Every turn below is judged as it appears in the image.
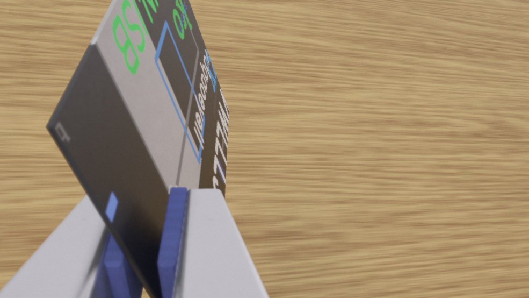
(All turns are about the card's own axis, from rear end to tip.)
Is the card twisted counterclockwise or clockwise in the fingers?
counterclockwise
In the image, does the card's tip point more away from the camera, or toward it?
away
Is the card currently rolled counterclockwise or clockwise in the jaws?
counterclockwise
